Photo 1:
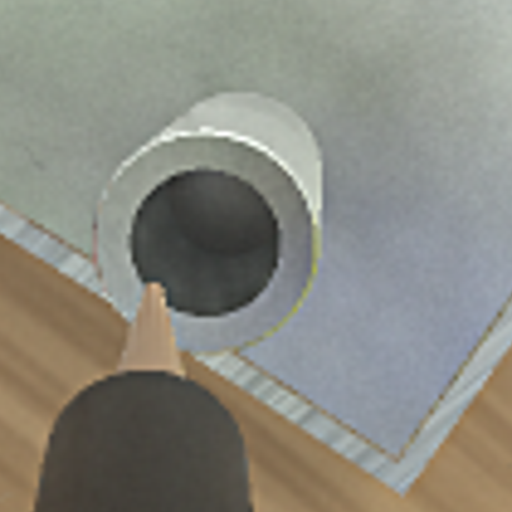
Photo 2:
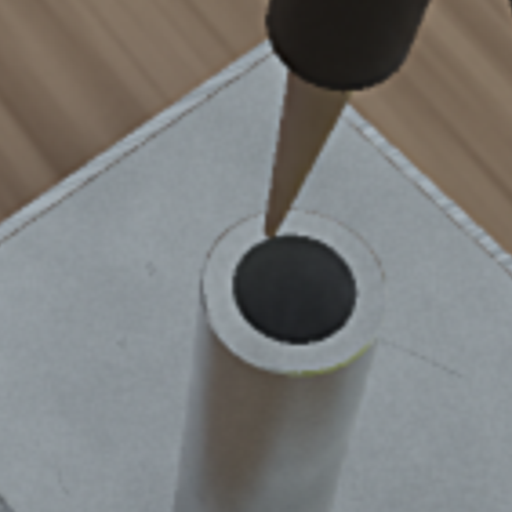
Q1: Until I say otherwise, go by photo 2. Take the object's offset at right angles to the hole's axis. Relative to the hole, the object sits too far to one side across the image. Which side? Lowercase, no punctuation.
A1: left

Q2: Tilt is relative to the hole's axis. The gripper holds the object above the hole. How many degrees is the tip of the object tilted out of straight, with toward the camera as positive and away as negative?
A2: -6°

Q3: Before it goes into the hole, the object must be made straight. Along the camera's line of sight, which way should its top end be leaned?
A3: Away from the camera

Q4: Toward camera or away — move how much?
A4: 2.2 mm away from the camera.

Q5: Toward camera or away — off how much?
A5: 2.2 mm toward the camera.

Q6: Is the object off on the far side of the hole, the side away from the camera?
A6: No

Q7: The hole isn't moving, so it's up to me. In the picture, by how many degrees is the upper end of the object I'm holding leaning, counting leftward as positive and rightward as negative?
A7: -4°
